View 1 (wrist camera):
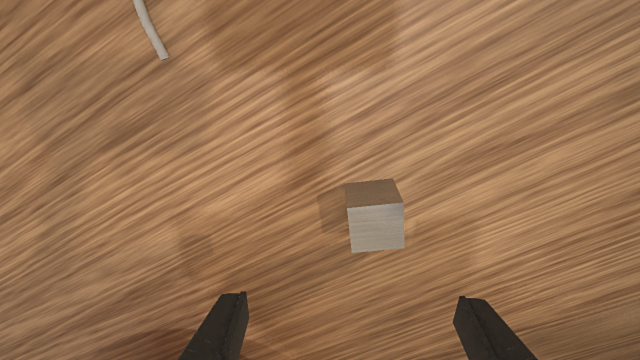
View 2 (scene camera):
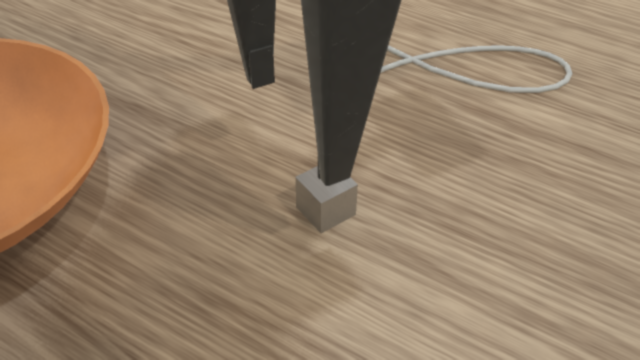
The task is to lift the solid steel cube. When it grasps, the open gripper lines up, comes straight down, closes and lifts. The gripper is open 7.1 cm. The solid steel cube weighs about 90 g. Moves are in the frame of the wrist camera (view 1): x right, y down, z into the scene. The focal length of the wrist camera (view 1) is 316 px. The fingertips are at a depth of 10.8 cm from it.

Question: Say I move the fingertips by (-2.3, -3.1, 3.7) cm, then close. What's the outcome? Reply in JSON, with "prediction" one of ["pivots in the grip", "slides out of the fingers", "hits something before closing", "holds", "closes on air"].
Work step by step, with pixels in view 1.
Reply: Open fingertips: (217, 205) and (371, 208)
Their height above the table: 0.7 cm
Way in: a finger hits the solid steel cube at (377, 214).
Answer: {"prediction": "hits something before closing"}
